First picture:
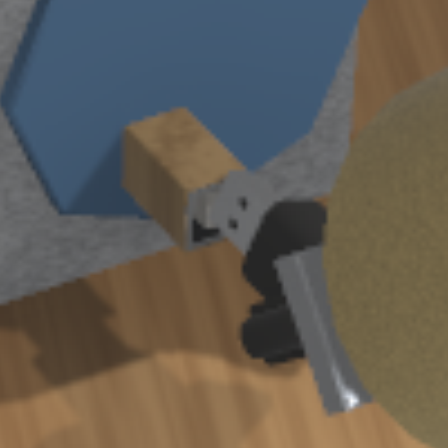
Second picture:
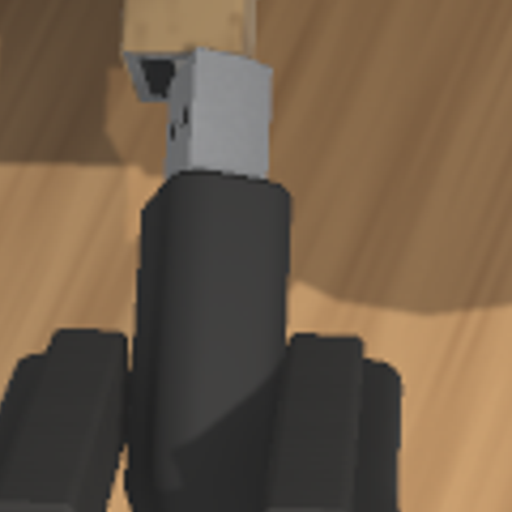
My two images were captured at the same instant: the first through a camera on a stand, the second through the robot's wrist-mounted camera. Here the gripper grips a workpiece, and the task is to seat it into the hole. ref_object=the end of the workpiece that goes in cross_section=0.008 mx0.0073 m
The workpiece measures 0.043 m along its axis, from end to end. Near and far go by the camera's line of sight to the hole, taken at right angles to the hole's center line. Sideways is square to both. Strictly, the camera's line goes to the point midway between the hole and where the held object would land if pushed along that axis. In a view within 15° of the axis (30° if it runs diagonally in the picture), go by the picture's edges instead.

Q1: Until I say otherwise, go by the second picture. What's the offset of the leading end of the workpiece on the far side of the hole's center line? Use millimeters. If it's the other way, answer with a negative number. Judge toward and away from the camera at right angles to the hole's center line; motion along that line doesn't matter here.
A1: -2.6
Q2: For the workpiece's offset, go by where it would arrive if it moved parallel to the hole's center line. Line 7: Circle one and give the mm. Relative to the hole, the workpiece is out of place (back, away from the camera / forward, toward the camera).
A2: Forward, toward the camera, 2.6 mm
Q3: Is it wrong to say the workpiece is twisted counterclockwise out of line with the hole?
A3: Yes
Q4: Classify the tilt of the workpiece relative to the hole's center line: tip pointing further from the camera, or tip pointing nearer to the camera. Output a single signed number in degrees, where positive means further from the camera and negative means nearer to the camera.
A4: 0
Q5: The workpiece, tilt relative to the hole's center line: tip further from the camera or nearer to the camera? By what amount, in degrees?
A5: 0°
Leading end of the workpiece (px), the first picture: [237, 194]
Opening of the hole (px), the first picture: [216, 212]
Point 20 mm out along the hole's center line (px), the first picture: [289, 288]
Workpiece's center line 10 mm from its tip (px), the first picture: [273, 231]
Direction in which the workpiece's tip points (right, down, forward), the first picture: [-0.49, -0.60, 0.63]
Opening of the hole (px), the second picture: [187, 78]
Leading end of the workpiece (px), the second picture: [222, 70]
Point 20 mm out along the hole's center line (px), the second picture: [175, 292]
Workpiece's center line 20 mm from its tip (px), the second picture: [211, 287]
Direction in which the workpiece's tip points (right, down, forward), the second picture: [0.03, -0.97, 0.25]
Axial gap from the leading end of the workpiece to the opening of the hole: 0.2 mm
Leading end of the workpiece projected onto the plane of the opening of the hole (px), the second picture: [222, 69]
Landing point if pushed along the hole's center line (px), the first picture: [237, 193]
